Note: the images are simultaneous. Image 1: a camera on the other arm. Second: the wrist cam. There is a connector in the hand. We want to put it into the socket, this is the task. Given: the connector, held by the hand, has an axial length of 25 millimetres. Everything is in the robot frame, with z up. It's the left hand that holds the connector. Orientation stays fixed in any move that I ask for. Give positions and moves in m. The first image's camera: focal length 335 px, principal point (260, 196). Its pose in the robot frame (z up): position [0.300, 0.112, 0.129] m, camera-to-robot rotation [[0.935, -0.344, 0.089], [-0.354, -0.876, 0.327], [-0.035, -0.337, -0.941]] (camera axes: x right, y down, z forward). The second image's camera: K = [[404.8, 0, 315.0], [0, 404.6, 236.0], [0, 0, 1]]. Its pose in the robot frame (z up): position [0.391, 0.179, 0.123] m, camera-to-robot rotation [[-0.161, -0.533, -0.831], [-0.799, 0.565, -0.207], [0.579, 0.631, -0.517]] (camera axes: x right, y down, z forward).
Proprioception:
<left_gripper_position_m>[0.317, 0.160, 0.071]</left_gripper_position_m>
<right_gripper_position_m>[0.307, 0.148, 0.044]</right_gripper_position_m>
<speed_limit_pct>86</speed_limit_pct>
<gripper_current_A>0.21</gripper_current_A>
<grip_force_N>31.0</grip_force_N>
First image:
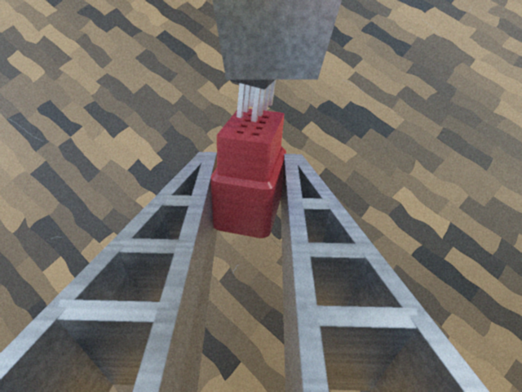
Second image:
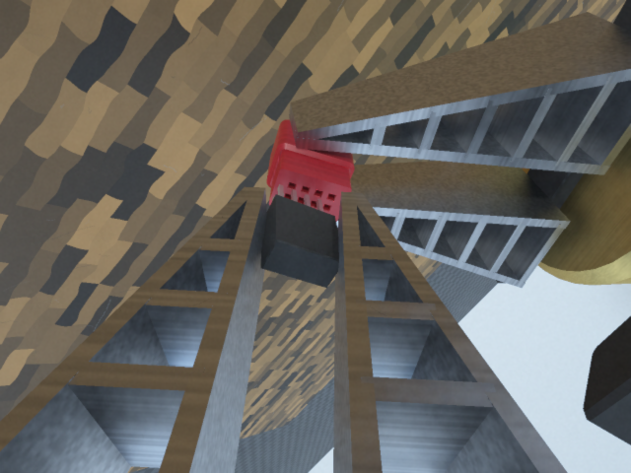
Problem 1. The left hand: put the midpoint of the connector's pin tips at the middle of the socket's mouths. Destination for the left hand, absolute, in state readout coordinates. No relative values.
[0.315, 0.157, 0.071]
